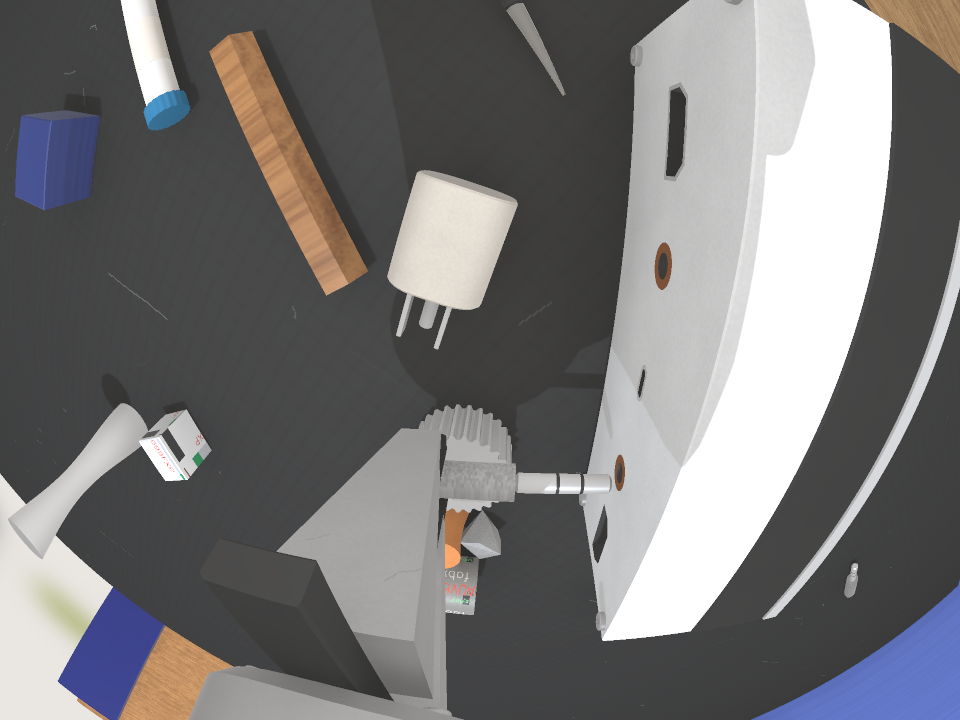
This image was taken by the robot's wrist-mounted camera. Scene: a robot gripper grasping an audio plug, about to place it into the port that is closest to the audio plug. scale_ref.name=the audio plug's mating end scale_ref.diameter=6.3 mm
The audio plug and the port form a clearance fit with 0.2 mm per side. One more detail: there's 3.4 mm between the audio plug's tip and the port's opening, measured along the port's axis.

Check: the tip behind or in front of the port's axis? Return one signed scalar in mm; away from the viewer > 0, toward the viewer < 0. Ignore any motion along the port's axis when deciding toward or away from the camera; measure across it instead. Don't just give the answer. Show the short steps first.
Tip at [610, 483], port at [619, 472]
Gap along the axis ≈ 3.4 mm
Pushed straight in, it lands at [620, 483]
Its miss has a component of 1.2 px toward the viewer
Scale that way ≈ 0.88 px/mm
Offset = 1.2 / 0.88 = 1.4 mm
So: -1.4
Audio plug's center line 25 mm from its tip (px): [531, 483]
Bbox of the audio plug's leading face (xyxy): [608, 476, 612, 490]
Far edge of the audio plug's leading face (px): [608, 483]
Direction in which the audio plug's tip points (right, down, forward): [1.00, 0.04, -0.05]
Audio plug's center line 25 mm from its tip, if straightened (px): [531, 483]
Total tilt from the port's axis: 0°
